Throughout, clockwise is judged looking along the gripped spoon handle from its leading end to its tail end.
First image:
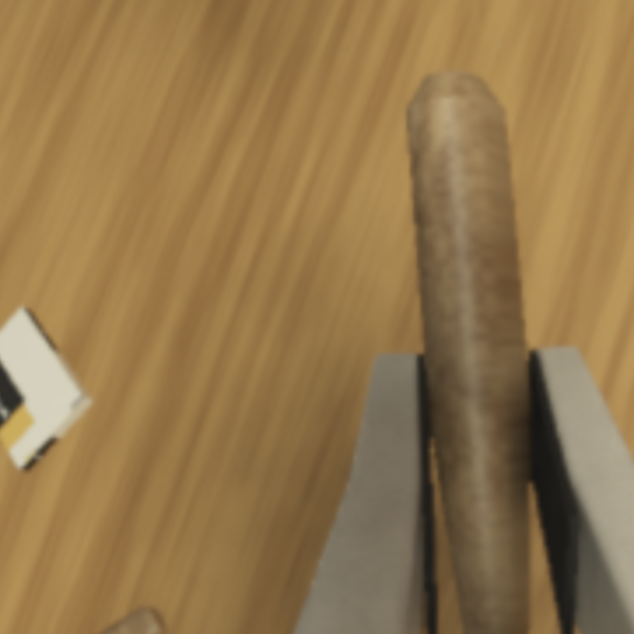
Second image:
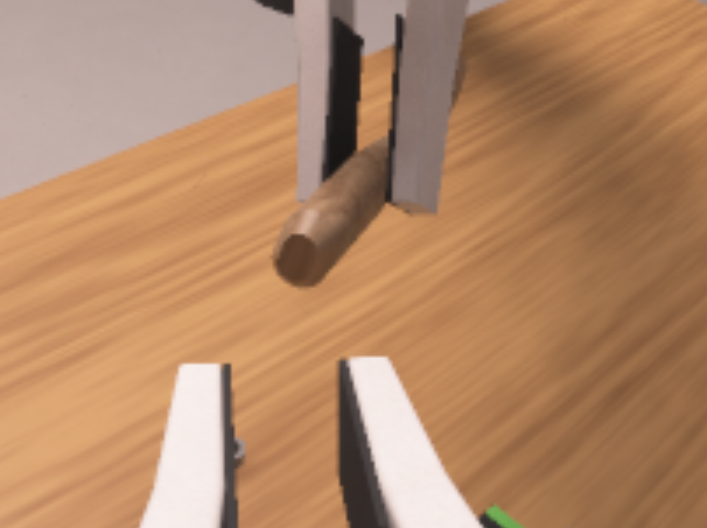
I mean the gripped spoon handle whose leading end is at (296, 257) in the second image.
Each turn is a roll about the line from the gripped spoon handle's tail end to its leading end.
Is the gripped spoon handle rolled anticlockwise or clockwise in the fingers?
clockwise
